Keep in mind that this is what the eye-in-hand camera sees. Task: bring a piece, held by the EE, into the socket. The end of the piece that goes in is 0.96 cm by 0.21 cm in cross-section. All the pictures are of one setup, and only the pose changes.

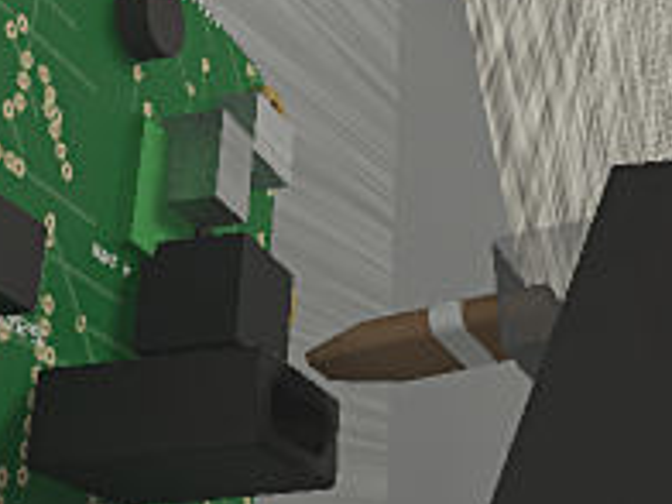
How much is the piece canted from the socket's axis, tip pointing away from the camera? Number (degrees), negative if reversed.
0
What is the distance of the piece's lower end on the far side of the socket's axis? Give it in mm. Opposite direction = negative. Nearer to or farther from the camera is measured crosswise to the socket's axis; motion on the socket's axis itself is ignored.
2.8
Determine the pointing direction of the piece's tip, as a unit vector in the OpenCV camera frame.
[-0.97, 0.22, 0.11]
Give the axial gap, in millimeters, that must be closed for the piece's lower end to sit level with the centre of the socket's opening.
0.3 mm

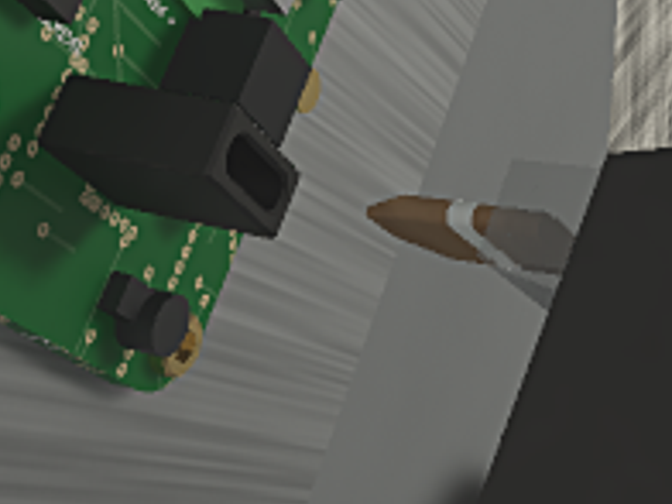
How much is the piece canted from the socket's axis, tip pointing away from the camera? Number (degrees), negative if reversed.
16
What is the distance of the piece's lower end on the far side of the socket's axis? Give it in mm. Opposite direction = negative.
-0.6
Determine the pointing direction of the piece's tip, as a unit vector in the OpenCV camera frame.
[-0.86, -0.07, 0.50]
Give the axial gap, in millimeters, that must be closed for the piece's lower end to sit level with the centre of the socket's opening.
12.4 mm

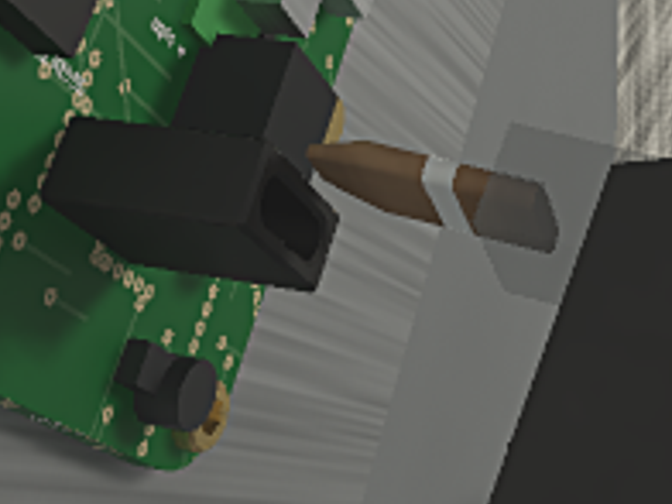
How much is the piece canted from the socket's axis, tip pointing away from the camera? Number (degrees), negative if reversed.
-2
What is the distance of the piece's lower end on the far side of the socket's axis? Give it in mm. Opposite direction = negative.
0.9
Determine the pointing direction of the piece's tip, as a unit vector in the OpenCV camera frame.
[-0.95, -0.22, 0.21]
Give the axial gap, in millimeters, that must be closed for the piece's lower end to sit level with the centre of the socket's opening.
0.6 mm

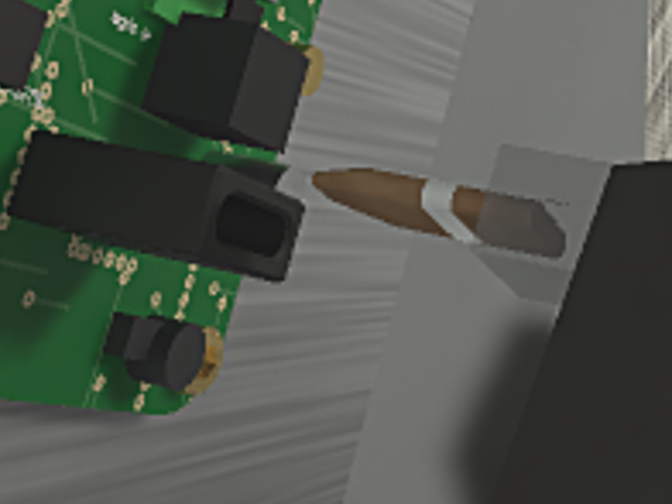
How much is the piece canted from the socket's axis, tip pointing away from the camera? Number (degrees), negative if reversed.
0
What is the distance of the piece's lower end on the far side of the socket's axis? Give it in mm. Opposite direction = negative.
0.5
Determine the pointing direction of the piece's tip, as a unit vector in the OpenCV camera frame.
[-0.95, -0.16, 0.26]
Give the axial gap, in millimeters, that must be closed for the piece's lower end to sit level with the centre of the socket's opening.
4.5 mm

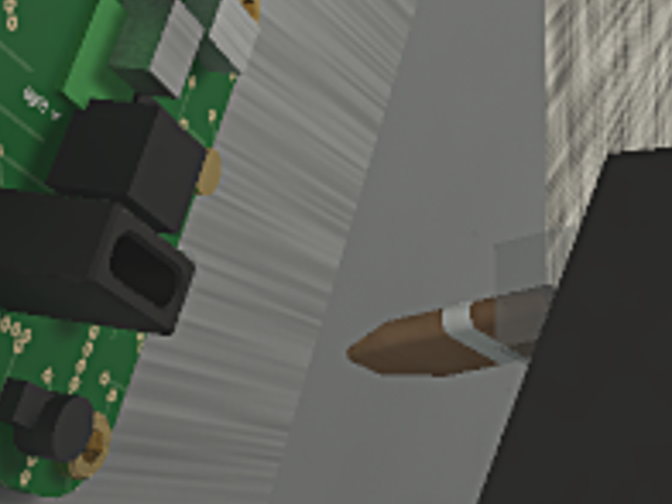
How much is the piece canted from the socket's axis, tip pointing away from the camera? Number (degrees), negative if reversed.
11
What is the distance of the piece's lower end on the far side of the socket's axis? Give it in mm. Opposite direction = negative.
-0.6
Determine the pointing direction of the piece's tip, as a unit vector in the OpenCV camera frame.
[-0.91, 0.25, 0.34]
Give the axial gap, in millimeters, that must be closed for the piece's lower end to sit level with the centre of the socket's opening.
20.4 mm

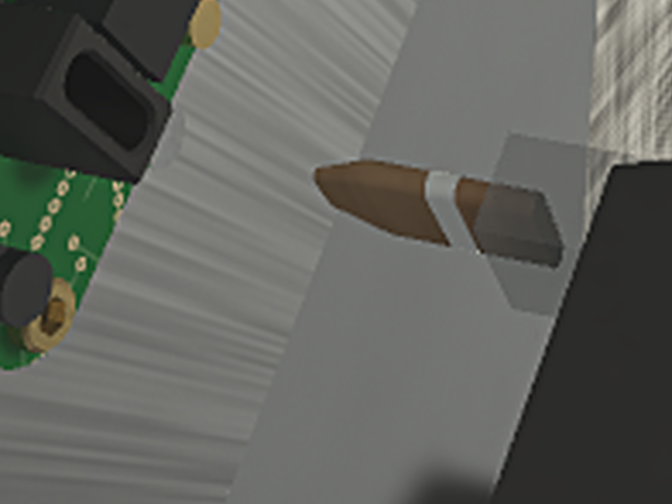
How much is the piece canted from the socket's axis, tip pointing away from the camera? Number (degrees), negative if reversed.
0
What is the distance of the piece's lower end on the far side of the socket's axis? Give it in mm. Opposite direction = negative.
11.5
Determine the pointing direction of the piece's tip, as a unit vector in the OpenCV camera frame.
[-0.95, -0.16, 0.26]
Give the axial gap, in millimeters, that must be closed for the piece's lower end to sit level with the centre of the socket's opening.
11.5 mm

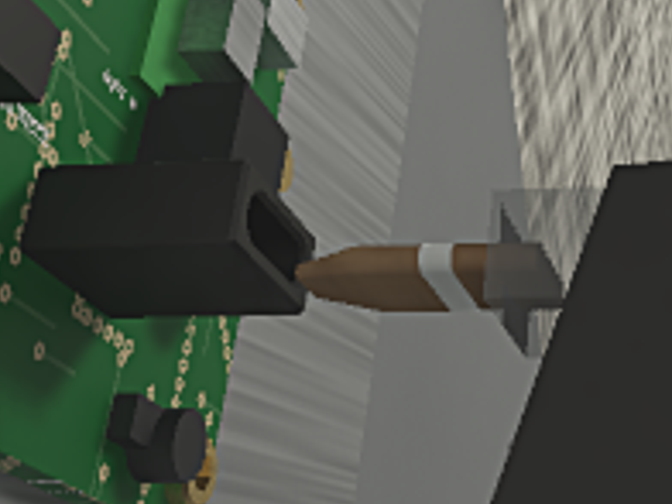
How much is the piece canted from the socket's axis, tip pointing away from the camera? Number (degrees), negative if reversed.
0
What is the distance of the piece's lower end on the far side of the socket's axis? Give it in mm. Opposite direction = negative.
-1.4
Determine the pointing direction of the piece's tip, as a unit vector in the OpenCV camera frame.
[-0.99, 0.04, 0.15]
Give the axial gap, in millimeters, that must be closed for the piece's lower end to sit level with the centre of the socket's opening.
2.9 mm

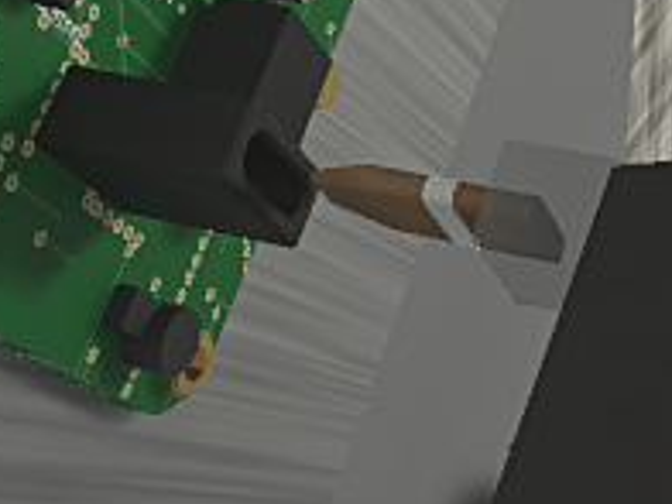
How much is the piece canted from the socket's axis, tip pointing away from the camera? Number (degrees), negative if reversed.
0
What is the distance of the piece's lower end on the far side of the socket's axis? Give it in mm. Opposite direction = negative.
0.0
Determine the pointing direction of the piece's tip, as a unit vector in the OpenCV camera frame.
[-0.95, -0.16, 0.26]
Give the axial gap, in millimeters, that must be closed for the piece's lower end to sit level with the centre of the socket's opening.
4.0 mm
